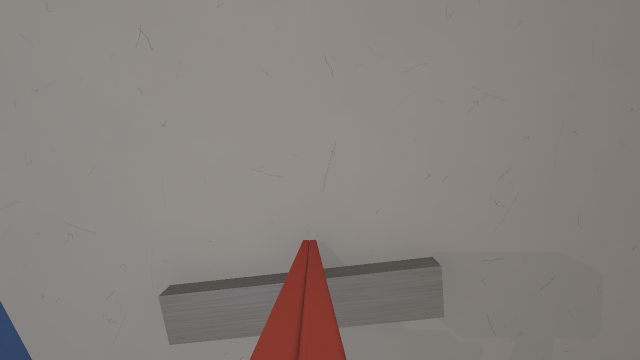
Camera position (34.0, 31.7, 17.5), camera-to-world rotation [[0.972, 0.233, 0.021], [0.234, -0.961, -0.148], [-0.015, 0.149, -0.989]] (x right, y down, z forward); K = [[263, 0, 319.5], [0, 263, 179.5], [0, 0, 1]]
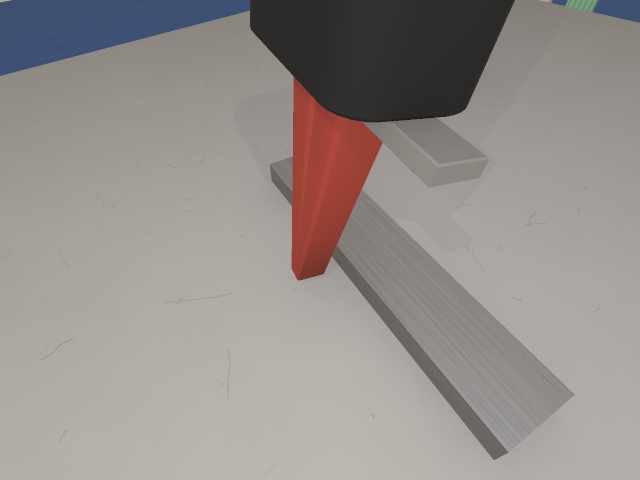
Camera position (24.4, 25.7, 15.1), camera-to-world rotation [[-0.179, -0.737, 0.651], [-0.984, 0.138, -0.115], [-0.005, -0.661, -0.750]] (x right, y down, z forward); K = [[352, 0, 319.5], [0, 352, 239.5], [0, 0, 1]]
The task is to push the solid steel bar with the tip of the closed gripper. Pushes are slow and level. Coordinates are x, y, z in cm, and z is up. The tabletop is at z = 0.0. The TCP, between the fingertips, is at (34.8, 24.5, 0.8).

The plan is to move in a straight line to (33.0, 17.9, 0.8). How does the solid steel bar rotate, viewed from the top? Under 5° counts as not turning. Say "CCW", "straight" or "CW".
CCW
